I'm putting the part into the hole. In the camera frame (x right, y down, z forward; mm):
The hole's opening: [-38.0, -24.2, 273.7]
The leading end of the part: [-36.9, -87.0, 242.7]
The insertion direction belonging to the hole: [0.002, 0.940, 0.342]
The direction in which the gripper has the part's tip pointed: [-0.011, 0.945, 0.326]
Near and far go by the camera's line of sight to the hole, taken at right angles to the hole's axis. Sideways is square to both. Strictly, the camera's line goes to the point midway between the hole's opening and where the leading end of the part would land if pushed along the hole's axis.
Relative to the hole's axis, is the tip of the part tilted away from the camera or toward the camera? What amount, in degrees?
0.8° toward

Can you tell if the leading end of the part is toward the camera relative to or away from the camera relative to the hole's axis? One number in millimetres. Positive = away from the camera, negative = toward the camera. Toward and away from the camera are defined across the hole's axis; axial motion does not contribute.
-7.8

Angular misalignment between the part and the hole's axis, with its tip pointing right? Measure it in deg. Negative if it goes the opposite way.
-0.9

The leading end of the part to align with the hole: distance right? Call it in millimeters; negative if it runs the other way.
-0.2
